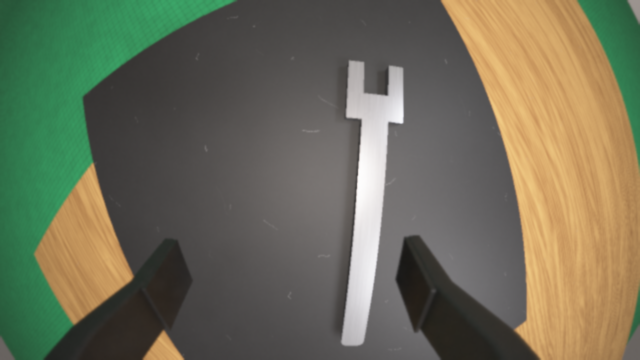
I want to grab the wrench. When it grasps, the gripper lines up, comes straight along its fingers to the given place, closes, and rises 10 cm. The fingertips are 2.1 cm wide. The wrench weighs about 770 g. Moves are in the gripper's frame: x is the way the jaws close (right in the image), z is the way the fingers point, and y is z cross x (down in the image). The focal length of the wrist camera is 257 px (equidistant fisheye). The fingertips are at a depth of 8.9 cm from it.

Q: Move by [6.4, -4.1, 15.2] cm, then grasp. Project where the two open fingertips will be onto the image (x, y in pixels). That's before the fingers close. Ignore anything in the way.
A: [327, 101] and [416, 103]

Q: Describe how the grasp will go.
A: It slips out of the fingers as they lift.

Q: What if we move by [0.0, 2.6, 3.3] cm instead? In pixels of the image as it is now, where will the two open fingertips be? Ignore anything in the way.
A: [222, 258] and [374, 256]

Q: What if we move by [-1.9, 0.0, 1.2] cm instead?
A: [159, 241] and [344, 243]

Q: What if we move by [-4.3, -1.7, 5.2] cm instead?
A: [153, 175] and [290, 170]

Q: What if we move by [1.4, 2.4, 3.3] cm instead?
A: [245, 256] and [398, 251]

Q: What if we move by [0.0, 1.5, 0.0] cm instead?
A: [196, 287] and [392, 286]

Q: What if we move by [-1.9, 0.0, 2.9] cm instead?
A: [175, 220] and [340, 220]

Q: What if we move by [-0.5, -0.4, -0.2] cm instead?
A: [169, 255] and [388, 256]

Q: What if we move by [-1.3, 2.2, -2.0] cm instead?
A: [161, 329] and [369, 340]
